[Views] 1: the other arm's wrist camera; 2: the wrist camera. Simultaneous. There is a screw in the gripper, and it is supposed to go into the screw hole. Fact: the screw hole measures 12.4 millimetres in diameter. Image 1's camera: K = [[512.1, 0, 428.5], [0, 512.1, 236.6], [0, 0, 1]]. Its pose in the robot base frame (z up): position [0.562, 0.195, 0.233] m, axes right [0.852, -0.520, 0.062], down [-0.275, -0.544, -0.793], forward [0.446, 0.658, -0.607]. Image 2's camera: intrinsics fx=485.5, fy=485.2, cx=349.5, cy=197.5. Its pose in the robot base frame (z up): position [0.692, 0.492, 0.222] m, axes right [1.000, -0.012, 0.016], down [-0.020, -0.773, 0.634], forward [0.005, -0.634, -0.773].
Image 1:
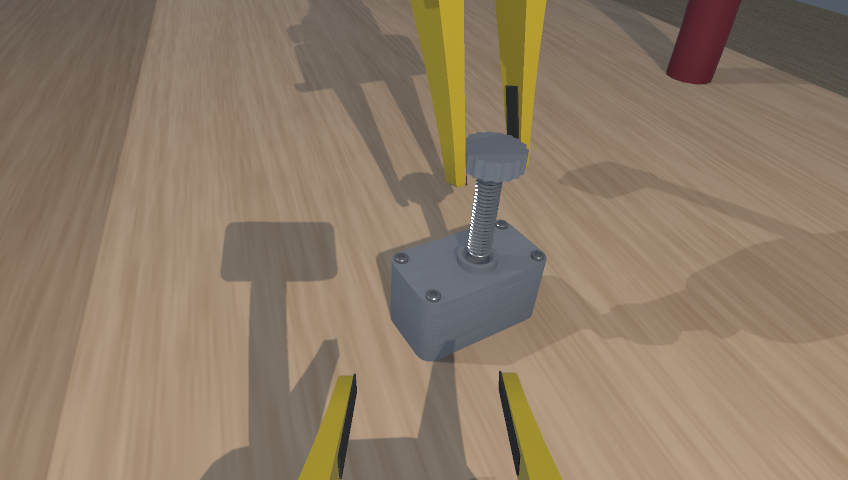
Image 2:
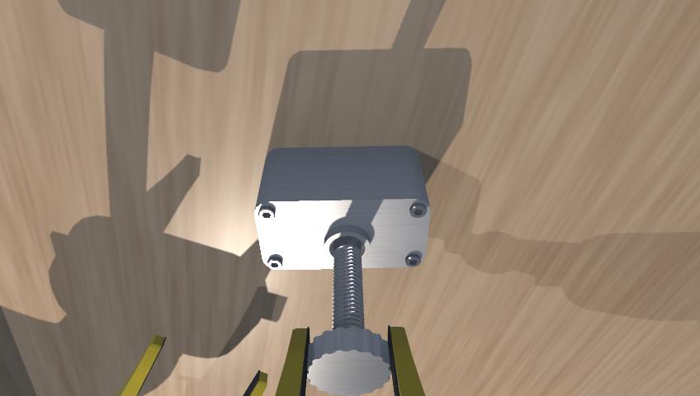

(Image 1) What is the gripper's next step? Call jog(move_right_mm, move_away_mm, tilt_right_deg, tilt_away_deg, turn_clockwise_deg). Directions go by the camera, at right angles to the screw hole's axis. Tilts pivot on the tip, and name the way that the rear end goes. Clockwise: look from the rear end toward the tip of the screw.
jog(-0.2, 0.0, 0, 0, 0)
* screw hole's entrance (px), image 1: (477, 254)
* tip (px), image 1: (478, 250)
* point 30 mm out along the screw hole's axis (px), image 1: (485, 203)
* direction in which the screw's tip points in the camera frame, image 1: [-0.06, 0.79, 0.61]
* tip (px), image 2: (347, 253)
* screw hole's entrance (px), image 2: (347, 249)
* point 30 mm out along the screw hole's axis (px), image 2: (348, 305)
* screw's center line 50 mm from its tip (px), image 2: (348, 358)
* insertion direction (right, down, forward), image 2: [-0.02, -0.63, 0.77]
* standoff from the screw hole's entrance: 2.6 mm
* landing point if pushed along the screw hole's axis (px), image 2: (347, 249)
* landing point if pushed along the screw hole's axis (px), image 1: (478, 254)
